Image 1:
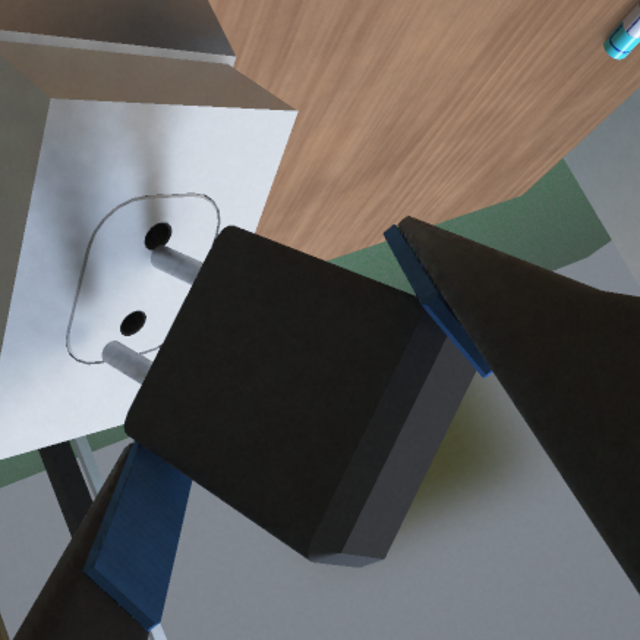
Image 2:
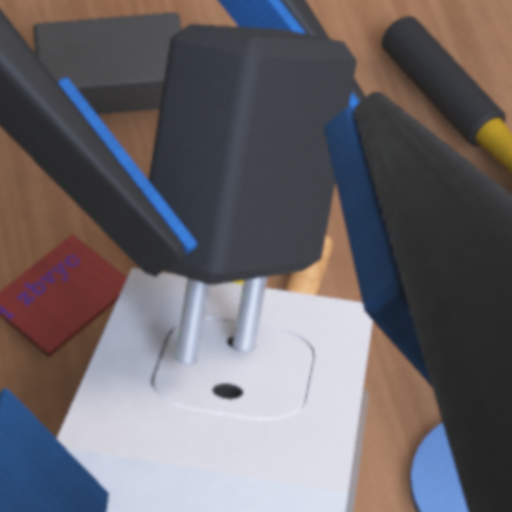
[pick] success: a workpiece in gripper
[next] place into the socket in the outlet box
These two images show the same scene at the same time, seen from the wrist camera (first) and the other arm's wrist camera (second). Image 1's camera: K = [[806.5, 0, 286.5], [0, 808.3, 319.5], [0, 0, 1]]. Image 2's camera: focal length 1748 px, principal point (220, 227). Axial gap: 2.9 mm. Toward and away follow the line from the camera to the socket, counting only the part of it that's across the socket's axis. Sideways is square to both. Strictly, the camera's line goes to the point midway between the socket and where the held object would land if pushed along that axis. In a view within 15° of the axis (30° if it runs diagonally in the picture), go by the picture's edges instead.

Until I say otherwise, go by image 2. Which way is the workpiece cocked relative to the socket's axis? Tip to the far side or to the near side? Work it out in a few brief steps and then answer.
If it were straight, the workpiece would be seen about 61° from end-on
It's seen about 75° from end-on
Its rear end leans 75 - 61 = 14° to the far side, so its tip points to the near side
=> Near side
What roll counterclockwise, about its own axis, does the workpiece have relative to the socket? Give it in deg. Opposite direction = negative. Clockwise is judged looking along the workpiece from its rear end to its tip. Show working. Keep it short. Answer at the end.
Across its tip, its midline runs from (206, 353) to (224, 359)
Matched to the socket, that would run from (204, 354) to (226, 358)
So it's rolled about 28° clockwise
=> -28
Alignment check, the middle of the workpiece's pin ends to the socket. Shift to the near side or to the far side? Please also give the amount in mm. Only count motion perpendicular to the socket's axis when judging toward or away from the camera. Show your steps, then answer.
Image 2: tip at (215, 356), socket at (234, 366)
Image 1: tip at (134, 303), socket at (145, 281)
Let g be the gap along the axis, d the offset away from image 2's camera, and s the offset to the right in image 2
s ≈ -3.9 mm
In image 2 it looks 1.5 mm out along the axis: 0.87 g + 0.49 d = 1.5
In image 1 it looks 1.4 mm out along the axis: 0.77 g - 0.46 d + 0.45 s = 1.4
Solving: g = 2.9 mm, d = -2.0 mm
=> 2.0 mm to the far side
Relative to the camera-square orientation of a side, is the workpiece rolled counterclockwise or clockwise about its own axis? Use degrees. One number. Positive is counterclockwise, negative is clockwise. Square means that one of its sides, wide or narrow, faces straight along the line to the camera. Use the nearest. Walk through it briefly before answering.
Across its tip, its midline runs from (206, 353) to (224, 359)
Square to the camera, that would run from (204, 354) to (226, 358)
So it's rolled about 33° clockwise
=> -33
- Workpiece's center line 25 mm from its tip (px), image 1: (230, 354)
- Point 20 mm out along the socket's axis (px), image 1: (210, 345)
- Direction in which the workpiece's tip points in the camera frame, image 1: [-0.73, -0.34, 0.59]
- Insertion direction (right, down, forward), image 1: [-0.65, -0.57, 0.51]
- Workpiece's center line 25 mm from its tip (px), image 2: (237, 226)
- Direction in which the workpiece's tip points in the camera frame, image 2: [-0.16, 0.97, 0.18]
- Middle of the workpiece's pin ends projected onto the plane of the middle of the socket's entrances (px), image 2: (213, 369)
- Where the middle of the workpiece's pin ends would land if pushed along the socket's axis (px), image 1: (125, 294)
